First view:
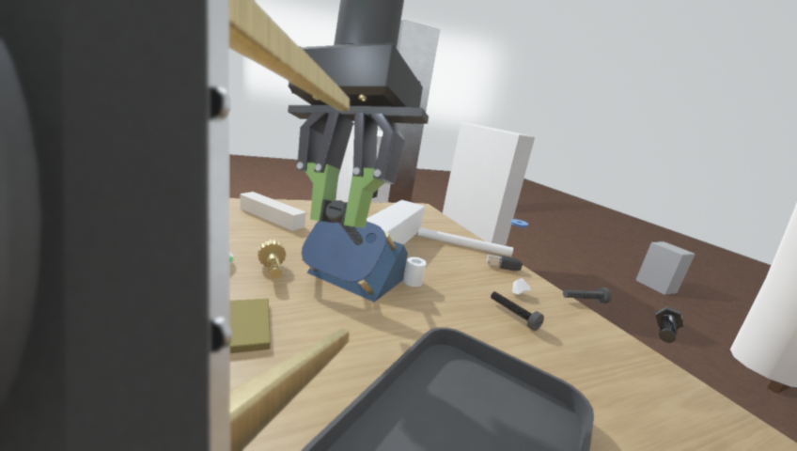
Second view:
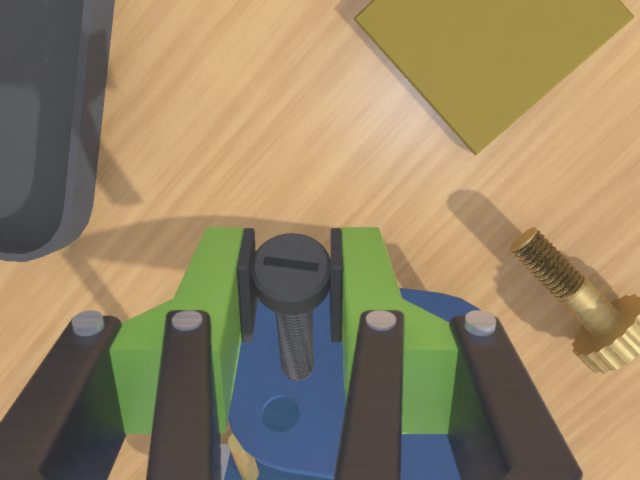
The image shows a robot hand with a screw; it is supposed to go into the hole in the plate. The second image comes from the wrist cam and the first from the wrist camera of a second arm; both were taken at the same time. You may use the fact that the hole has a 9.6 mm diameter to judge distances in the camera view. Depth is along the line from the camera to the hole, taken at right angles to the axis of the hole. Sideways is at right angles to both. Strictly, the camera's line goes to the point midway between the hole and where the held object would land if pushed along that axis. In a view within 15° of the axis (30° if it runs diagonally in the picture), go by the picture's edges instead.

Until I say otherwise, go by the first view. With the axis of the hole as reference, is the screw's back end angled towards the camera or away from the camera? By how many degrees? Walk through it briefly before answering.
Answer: Tip at x=358, y=241
30 mm back along its center line: x=344, y=221
If it were straight, that would be at x=345, y=222
The difference has a component of 0.8 px away from the camera
At about 1.12 px/mm, that's 0.8 / 1.12 = 0.7 mm
Its back end leans asin(0.7 / 30) = 1° that way, so its tip points towards the camera
So: Away, 1°
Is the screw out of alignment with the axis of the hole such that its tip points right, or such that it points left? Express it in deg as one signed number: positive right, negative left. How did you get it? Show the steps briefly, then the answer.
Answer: Tip at x=358, y=241
30 mm back along its center line: x=344, y=221
If it were straight, that would be at x=345, y=222
The difference has a component of 0.2 px left
At about 1.41 px/mm, that's 0.2 / 1.41 = 0.1 mm
Its back end leans asin(0.1 / 30) = 0° that way
So: 0
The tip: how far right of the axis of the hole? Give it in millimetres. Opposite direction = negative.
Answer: -9.3
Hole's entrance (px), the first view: x=371, y=238
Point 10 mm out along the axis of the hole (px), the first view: x=367, y=232
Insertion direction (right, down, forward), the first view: [0.23, 0.49, 0.84]
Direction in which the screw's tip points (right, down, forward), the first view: [0.25, 0.50, 0.83]
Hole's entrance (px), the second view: x=280, y=413
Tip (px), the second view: x=297, y=366
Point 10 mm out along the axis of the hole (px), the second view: x=277, y=397
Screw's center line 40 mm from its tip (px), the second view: x=292, y=282
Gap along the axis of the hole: 9.3 mm
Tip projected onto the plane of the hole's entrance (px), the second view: x=299, y=381
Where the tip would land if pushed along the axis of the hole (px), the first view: x=362, y=246
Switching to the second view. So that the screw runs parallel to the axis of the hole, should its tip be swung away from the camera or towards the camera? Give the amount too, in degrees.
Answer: Towards, 1°
